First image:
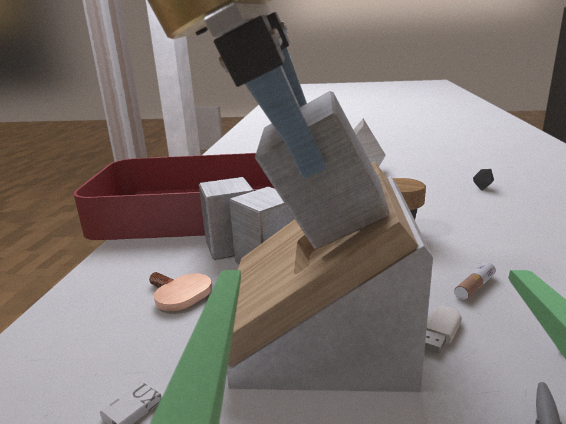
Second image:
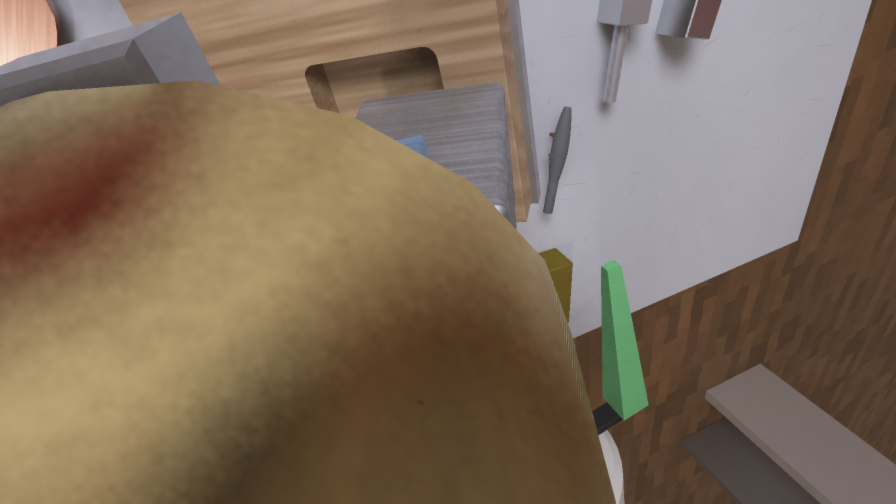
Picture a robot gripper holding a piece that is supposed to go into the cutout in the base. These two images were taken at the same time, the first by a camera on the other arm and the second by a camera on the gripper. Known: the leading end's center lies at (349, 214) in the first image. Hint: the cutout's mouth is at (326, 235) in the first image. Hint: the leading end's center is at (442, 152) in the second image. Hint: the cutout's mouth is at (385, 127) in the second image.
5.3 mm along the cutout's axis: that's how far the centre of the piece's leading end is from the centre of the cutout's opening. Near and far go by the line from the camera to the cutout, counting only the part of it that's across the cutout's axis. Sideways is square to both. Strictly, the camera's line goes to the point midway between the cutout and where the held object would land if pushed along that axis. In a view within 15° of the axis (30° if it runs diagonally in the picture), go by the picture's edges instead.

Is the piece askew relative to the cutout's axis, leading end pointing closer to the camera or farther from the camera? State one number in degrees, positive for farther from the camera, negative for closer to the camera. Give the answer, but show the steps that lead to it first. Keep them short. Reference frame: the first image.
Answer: If it were straight, the piece would be seen about 70° from end-on
It's seen about 62° from end-on
Its tail end leans 70 - 62 = 8° closer to the camera, so its leading end points farther from the camera
Final answer: 8
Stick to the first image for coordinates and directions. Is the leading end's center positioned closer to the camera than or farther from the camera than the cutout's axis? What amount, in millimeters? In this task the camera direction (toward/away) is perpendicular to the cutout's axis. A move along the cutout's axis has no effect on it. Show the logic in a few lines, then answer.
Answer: The first image: leading end at (349, 214), cutout at (326, 235)
The second image: leading end at (442, 152), cutout at (385, 127)
Let g be the gap along the axis, d the offset away from the first image's camera, and s the offset to the right in the first image
s ≈ 16.3 mm
In the first image it looks 0.7 mm out along the axis: 0.94 g + 0.34 d - 0.01 s = 0.7
In the second image it looks 17.5 mm across the axis (right is positive): -0.92 d + 0.4 s = 17.5
Solving: g = 5.2 mm, d = -11.9 mm
Final answer: closer, 11.9 mm
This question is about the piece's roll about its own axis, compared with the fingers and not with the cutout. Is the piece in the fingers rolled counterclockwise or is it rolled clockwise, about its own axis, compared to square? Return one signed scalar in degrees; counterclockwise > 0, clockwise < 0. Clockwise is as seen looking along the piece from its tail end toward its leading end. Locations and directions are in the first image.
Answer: -3
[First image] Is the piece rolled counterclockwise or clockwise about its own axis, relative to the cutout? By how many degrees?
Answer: clockwise, 3°
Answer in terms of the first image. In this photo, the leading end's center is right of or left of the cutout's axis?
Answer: right
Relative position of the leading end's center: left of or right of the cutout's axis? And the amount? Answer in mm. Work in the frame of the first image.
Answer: right, 16.3 mm
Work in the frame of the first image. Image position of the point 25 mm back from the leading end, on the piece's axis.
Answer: (326, 174)
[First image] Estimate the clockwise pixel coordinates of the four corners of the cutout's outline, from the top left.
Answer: (297, 239), (355, 198), (362, 229), (293, 276)
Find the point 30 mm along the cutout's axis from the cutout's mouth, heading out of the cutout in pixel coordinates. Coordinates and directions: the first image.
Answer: (291, 194)
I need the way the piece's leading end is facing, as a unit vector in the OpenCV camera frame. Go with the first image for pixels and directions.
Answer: [0.50, 0.77, 0.40]
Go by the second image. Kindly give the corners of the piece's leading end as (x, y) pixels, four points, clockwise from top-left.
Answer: (365, 102), (499, 83), (511, 197), (397, 208)
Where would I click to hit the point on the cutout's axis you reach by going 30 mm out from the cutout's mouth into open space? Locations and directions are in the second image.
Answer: (345, 173)
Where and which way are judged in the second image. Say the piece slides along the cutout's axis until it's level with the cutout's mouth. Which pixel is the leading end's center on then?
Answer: (447, 145)
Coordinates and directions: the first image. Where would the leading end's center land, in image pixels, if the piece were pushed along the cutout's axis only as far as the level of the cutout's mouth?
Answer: (355, 221)
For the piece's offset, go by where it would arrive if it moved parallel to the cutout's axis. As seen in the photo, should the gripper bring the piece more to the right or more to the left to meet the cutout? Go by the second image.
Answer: It should bring it more to the left.
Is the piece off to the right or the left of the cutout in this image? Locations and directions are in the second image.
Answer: The right
